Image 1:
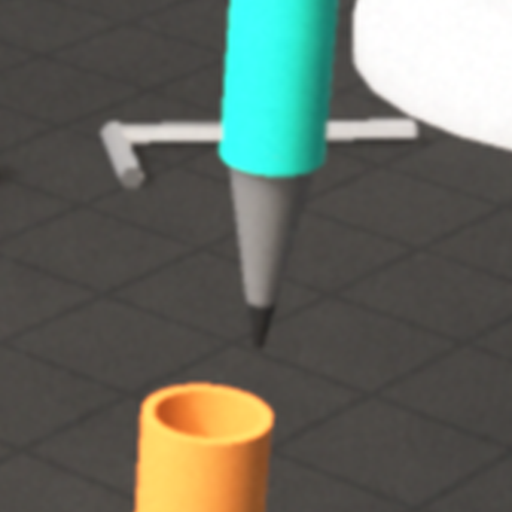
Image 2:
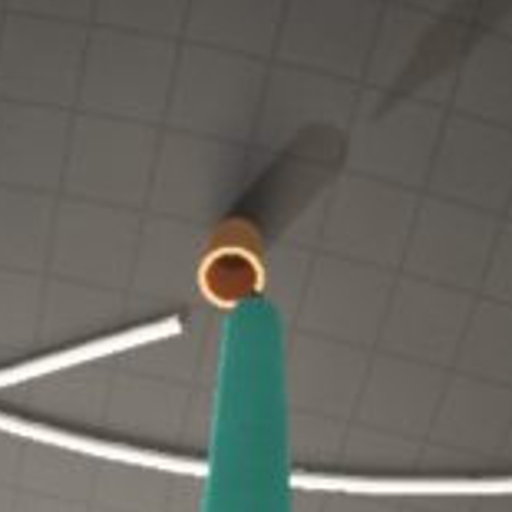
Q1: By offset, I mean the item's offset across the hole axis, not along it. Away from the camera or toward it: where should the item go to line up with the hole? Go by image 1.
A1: Away from it
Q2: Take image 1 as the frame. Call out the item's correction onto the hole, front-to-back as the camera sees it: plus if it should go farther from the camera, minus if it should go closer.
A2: +2 mm
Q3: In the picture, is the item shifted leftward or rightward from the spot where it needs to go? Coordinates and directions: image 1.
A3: It's shifted rightward.
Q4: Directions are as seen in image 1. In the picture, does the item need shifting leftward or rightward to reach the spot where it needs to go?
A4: It needs shifting leftward.
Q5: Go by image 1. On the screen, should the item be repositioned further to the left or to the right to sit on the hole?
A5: It should be repositioned further to the left.
